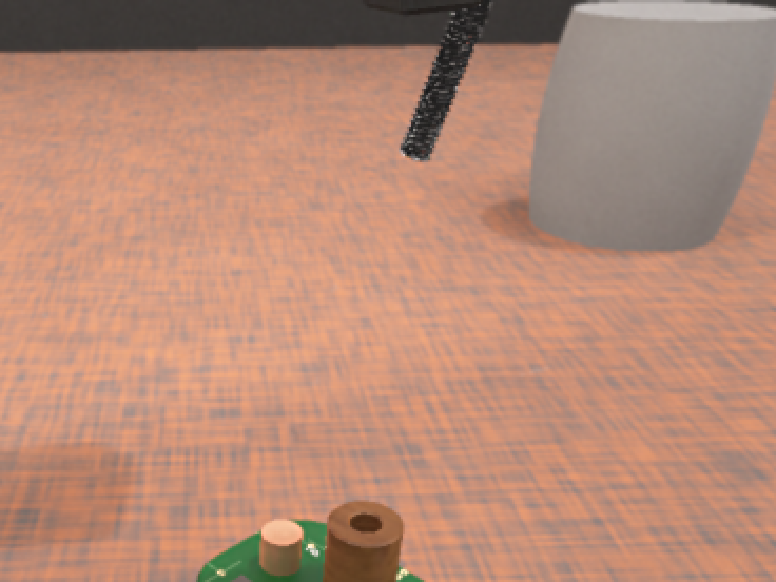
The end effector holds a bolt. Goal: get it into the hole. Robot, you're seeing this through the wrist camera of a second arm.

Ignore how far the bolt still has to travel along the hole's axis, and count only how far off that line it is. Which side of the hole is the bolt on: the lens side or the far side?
the lens side

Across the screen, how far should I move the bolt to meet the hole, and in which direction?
0.8 mm to the left

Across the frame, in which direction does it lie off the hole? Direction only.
right

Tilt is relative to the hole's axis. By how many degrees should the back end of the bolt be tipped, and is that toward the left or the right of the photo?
16°, toward the left.
